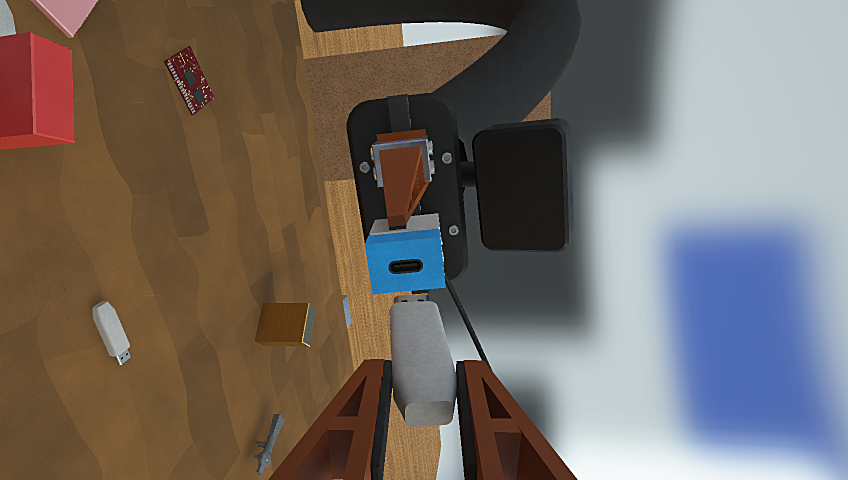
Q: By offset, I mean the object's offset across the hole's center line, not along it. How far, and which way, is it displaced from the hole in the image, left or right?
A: 2 mm right
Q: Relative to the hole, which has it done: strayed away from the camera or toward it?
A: toward
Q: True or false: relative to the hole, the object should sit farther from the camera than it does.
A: True
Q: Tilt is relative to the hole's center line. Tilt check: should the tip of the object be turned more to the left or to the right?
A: right
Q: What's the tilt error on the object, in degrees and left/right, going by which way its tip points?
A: 5.9° left
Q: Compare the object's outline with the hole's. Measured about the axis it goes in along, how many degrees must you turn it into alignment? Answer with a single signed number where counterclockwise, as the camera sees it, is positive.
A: +6.4 degrees
